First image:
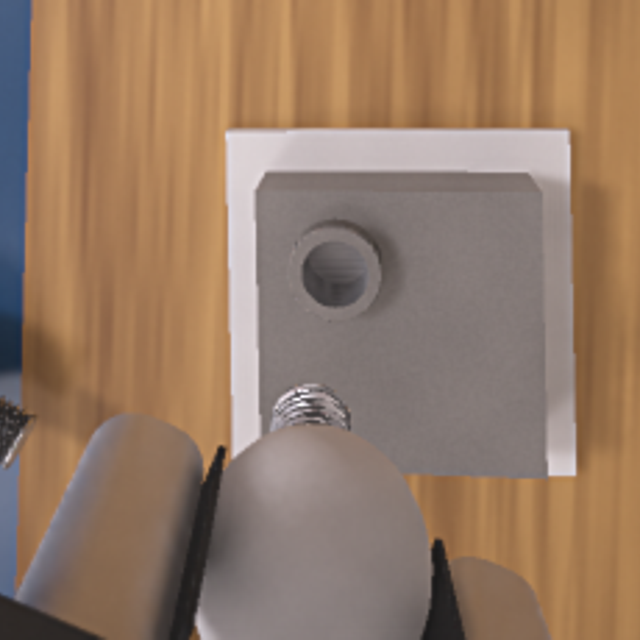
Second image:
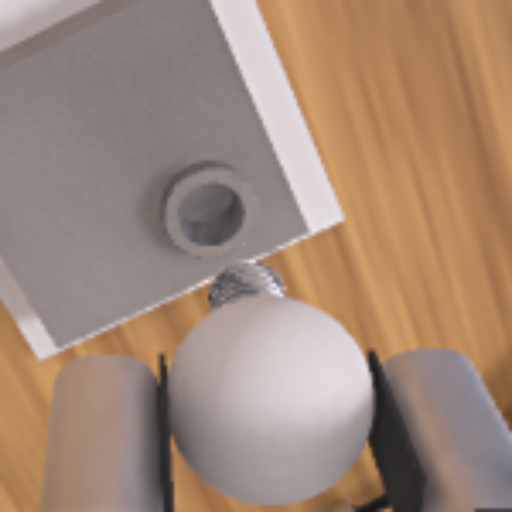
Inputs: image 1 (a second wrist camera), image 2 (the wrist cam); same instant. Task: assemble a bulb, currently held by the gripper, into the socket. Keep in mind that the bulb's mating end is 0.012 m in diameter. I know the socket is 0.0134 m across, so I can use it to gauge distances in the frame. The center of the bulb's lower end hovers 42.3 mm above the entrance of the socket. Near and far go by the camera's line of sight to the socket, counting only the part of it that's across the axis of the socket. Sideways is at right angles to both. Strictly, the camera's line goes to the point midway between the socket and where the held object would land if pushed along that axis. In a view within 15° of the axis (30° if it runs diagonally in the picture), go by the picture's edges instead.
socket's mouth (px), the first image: (334, 274)
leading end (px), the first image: (311, 421)
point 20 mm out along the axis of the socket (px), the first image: (327, 318)
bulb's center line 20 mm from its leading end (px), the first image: (311, 515)
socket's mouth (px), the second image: (211, 215)
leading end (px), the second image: (245, 292)
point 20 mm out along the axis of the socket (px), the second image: (228, 259)
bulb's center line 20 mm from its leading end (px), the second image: (261, 366)
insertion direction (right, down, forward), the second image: [-0.10, -0.44, 0.89]
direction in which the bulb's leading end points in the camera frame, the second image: [-0.01, -0.48, 0.88]
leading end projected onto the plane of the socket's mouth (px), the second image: (204, 191)
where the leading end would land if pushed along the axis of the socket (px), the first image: (331, 300)
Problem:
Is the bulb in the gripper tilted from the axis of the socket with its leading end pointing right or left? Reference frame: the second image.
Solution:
right
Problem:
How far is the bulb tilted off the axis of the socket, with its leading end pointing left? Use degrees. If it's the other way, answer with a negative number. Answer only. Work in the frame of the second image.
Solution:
-5.3
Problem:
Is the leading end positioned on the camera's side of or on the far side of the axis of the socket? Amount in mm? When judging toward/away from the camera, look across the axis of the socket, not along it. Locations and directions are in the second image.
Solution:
5.2 mm to the camera's side
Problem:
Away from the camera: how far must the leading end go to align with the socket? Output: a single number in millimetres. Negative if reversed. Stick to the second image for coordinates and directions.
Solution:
5.2
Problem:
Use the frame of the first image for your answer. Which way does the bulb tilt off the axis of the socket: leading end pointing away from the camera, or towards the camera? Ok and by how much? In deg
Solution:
1.2 degrees away
